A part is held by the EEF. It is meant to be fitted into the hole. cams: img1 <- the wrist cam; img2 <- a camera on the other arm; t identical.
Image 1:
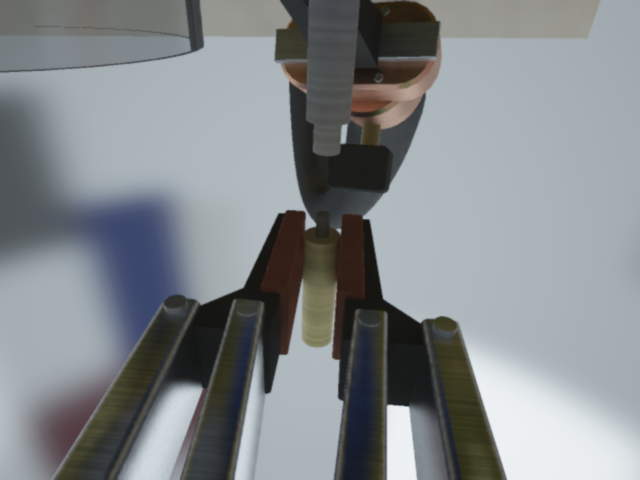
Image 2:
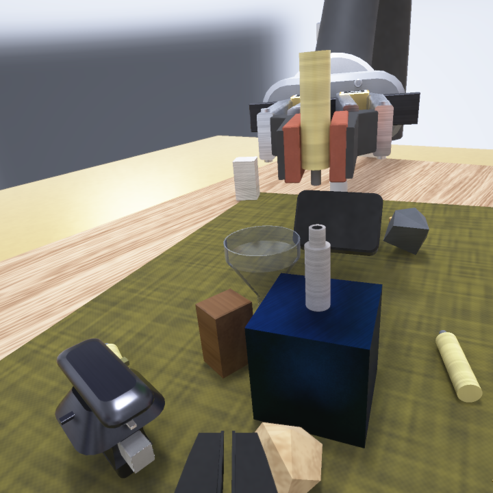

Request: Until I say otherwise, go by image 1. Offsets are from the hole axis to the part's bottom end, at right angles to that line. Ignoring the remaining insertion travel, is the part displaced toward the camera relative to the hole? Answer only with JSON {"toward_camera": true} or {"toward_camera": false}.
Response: {"toward_camera": false}
